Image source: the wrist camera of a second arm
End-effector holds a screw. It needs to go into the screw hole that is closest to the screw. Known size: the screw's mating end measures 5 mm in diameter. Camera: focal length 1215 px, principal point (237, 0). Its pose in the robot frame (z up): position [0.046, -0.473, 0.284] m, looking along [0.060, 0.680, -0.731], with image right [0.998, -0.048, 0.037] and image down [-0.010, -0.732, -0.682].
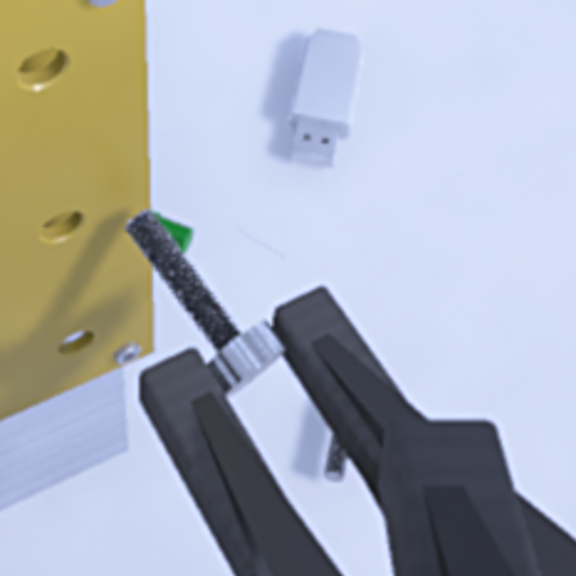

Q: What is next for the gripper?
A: Swing the screw's tail end 9° left and 17° closer to the camera, pivoting on its tip. Shift the screw 10.0 mm left and 2.6 mm closer to the camera. Then push it straight in.
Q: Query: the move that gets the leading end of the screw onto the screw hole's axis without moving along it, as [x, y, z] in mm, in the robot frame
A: [-9.4, -4.3, 0.5]
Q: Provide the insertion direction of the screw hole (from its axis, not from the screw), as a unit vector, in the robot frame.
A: [-0.41, 0.91, 0.00]
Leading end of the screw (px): (137, 218)
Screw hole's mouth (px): (62, 227)
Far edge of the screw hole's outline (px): (68, 237)
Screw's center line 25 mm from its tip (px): (242, 360)
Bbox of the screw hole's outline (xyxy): [42, 213, 82, 241]
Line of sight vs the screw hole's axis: 59°
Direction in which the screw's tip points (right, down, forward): [-0.61, -0.73, 0.31]
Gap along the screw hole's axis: 3.0 mm
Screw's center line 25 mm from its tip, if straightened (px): (214, 363)
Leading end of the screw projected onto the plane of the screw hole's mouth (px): (129, 202)
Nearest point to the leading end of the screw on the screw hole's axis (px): (70, 243)
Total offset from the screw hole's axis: 10.4 mm
